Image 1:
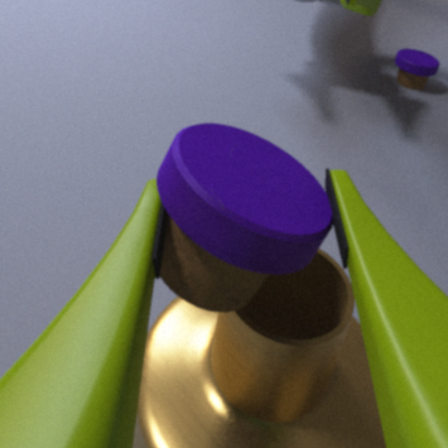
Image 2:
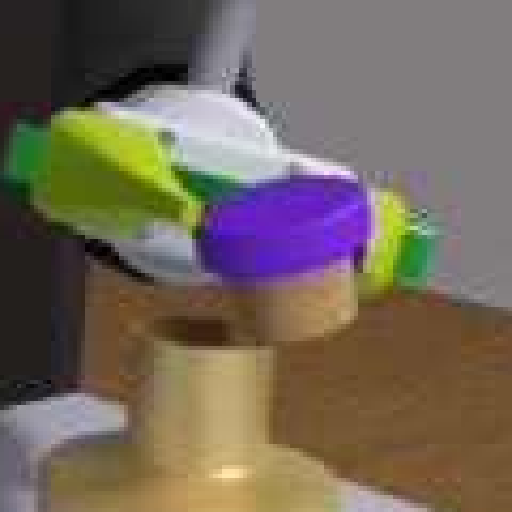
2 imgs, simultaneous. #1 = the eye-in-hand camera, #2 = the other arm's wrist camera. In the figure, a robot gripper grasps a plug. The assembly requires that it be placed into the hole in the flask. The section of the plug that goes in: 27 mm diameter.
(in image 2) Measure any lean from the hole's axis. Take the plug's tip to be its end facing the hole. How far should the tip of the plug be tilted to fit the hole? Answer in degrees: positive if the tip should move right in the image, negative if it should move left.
-16.4°
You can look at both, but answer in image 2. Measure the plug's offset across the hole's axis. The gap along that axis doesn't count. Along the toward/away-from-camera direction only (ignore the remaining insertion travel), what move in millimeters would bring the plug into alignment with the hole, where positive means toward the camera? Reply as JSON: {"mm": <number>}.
{"mm": 4.4}
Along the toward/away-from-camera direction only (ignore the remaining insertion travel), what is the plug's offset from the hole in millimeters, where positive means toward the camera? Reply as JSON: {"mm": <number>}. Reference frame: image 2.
{"mm": -4.4}
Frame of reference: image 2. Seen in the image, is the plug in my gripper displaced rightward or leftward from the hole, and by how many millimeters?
Rightward, 19.9 mm
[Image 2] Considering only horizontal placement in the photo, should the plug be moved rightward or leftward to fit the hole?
It should be moved leftward.
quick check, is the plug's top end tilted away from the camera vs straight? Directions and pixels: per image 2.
no
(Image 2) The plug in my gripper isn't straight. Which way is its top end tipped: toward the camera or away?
Toward the camera.
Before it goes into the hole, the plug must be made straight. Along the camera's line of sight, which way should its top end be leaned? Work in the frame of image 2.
Away from the camera
